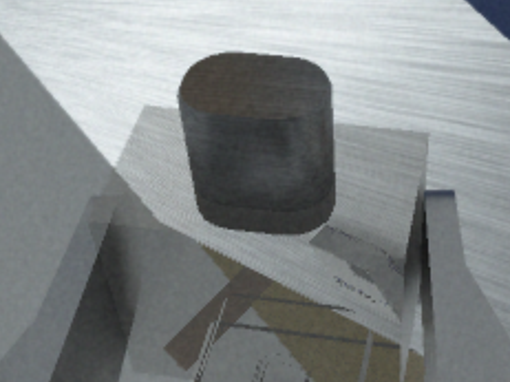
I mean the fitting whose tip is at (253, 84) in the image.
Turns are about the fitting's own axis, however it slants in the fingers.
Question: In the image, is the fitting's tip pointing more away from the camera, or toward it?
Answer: toward
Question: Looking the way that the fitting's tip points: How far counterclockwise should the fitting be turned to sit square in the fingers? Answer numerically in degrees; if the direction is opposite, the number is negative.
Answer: -9
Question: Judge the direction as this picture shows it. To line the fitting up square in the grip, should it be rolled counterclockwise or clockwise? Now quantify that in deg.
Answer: 9 deg counterclockwise
